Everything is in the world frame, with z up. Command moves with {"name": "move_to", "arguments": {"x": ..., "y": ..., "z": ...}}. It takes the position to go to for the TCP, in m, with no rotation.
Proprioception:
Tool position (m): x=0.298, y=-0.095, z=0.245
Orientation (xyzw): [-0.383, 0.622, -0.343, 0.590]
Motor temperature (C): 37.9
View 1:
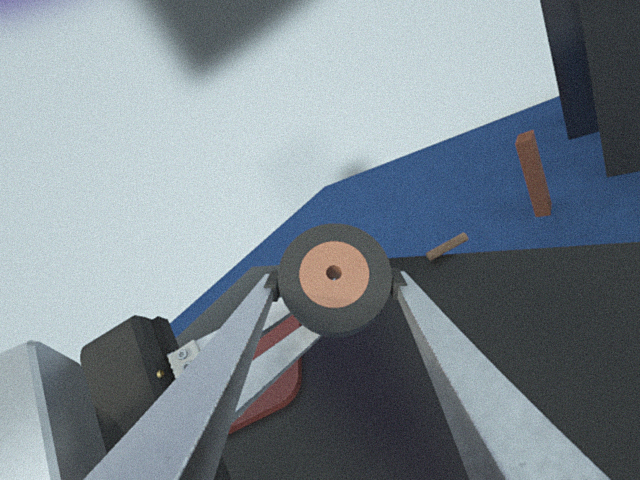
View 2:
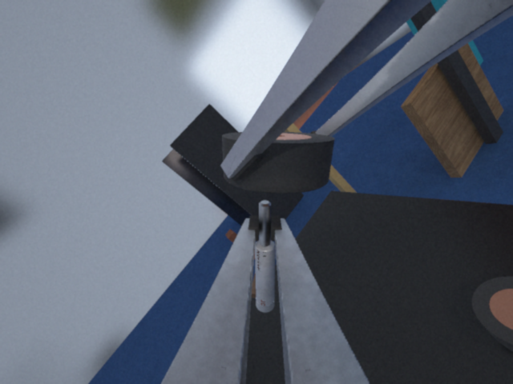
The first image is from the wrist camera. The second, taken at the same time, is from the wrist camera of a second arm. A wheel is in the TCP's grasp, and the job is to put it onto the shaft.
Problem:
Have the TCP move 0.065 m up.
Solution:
{"name": "move_to", "arguments": {"x": 0.298, "y": -0.095, "z": 0.310}}
